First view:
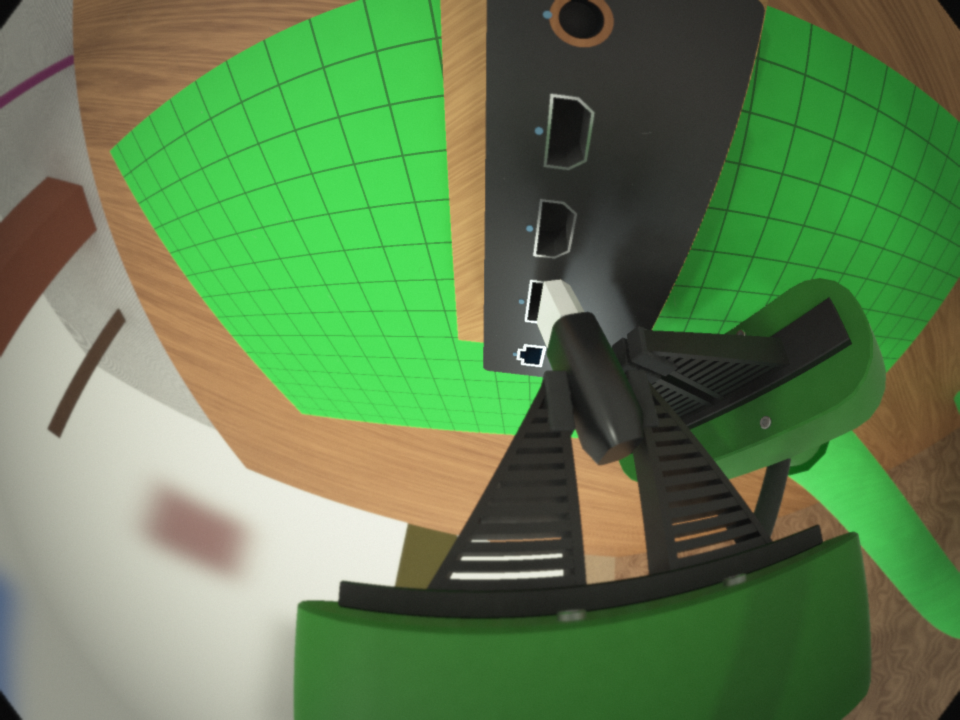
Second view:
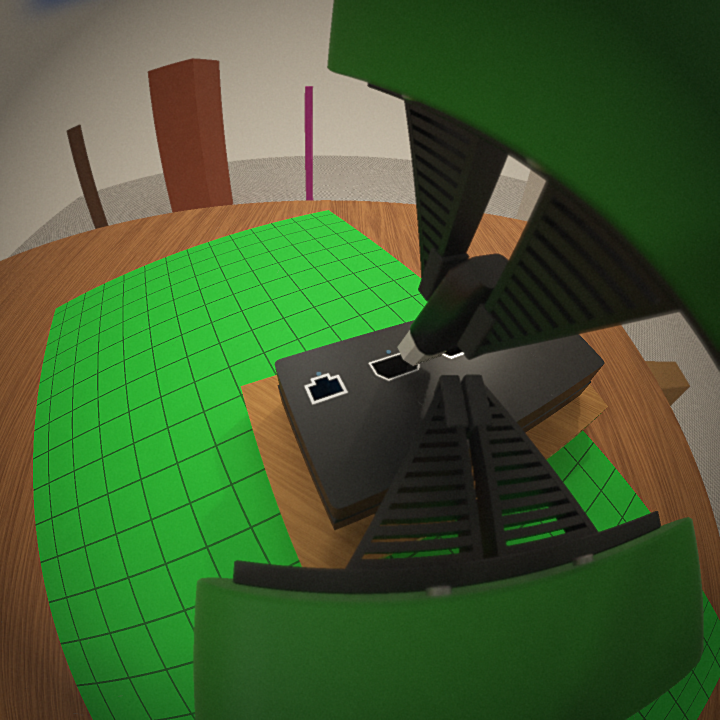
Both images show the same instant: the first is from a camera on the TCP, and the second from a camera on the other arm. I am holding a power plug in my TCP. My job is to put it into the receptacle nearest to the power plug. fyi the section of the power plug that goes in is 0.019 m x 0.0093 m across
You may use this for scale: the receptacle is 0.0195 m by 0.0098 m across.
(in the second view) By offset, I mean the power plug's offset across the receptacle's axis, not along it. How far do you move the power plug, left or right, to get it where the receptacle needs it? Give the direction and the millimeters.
8.3 mm left
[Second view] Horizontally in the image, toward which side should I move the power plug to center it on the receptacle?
The left.
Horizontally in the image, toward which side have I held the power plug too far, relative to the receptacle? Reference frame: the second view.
The right.
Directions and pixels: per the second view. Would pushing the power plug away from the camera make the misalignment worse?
Yes
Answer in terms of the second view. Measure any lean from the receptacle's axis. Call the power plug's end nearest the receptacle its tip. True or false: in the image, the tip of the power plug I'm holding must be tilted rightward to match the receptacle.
True
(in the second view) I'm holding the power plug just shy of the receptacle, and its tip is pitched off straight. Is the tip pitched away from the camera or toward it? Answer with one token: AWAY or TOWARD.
AWAY
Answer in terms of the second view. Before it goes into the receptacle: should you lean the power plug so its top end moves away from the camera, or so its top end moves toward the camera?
away
